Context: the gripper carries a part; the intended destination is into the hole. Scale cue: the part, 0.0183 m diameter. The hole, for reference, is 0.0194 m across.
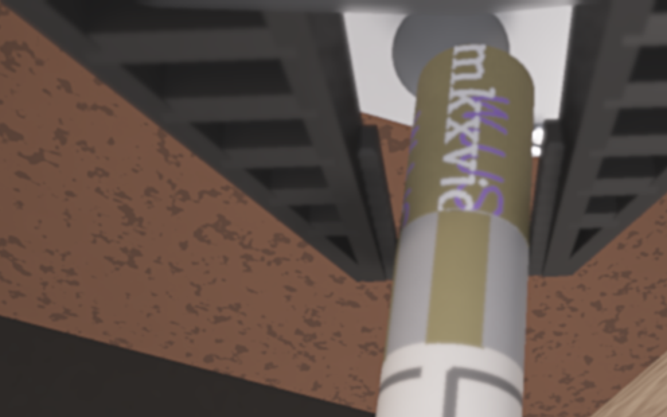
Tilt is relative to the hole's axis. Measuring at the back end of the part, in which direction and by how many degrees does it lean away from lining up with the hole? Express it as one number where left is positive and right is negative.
+5°
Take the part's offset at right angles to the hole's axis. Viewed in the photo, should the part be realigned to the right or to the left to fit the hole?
Left
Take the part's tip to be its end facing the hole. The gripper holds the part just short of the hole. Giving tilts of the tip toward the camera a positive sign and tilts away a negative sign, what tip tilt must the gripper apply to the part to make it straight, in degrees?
-11°
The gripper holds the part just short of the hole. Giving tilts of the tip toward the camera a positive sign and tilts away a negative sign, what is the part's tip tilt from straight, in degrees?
+11°
